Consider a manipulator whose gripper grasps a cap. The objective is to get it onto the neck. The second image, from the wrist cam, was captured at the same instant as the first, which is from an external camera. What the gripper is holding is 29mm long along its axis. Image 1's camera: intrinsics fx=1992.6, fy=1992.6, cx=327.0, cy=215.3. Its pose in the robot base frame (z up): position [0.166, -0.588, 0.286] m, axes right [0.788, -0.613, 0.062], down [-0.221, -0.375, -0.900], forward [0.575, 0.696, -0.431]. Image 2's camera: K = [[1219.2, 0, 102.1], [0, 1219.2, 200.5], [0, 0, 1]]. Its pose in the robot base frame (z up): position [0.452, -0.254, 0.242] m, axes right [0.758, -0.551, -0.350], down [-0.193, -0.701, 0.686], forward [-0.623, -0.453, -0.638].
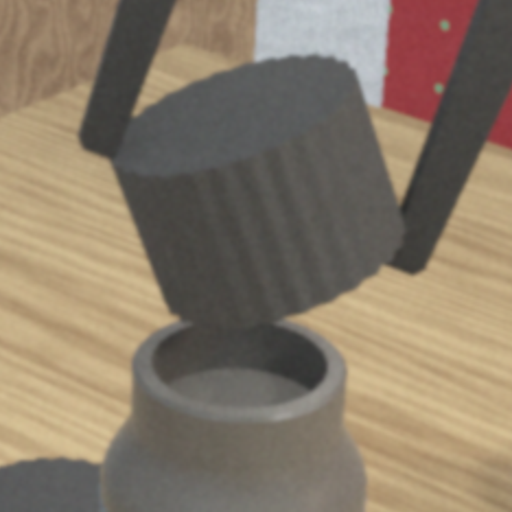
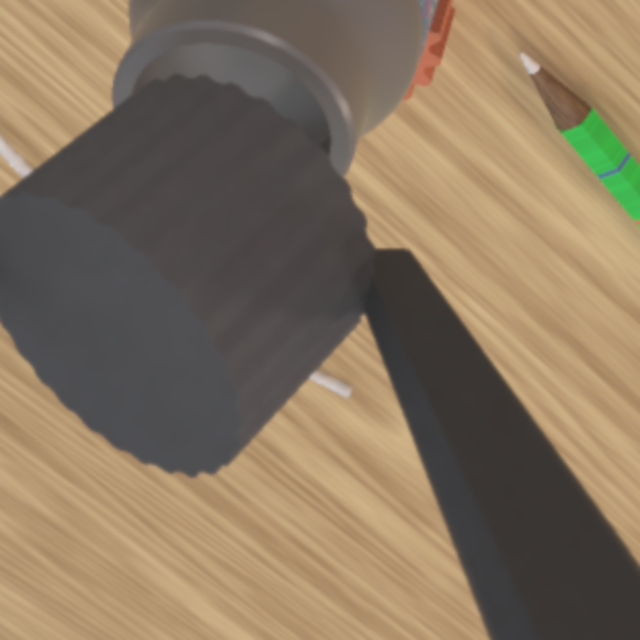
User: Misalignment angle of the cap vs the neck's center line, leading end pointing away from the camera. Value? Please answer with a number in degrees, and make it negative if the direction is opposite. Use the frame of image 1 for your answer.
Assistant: 0

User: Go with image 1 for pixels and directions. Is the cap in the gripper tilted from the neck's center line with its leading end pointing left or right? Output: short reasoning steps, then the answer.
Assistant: Leading end at (284,260)
20 mm back along its center line: (248,161)
If it were straight, that would be at (290,156)
The difference has a component of 41.1 px left
At about 5.84 px/mm, that's 41.1 / 5.84 = 7.0 mm
Its rear end leans asin(7.0 / 20) = 20° that way, so its leading end points right
Final answer: Right

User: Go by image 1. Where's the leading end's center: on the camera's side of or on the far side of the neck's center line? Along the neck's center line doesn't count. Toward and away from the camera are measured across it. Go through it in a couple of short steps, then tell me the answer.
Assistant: Image 1: leading end at (284,260), neck at (240,361)
Image 2: leading end at (238,213), neck at (228,126)
Let g be the gap along the axis, d the offset away from image 1's camera, and s the offset to the right in image 1
s ≈ 6.8 mm
In image 1 it looks 18.0 mm out along the axis: 0.87 g + 0.5 d - 0.01 s = 18.0
In image 2 it looks 10.5 mm out along the axis: 0.7 g - 0.7 d - 0.14 s = 10.5
Solving: g = 19.2 mm, d = 2.8 mm
Final answer: Far side

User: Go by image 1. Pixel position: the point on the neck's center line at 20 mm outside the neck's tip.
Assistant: (245,262)

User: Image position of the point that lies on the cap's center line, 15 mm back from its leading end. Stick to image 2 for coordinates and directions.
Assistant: (171,275)

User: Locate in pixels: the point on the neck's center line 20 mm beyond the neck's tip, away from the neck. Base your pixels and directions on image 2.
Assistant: (188,218)

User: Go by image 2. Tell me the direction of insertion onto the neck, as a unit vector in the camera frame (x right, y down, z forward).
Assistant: [0.35, -0.69, 0.64]

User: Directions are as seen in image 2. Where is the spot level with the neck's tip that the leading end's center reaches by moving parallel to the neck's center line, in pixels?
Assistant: (274,124)

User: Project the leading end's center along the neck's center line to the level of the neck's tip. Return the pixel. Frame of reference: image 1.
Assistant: (278,355)

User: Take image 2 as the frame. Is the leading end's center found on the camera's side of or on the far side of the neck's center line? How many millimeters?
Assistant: 4.1 mm to the camera's side

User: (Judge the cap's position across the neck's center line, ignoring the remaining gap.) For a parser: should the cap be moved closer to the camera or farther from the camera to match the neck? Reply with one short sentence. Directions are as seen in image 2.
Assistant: It should be moved farther from the camera.
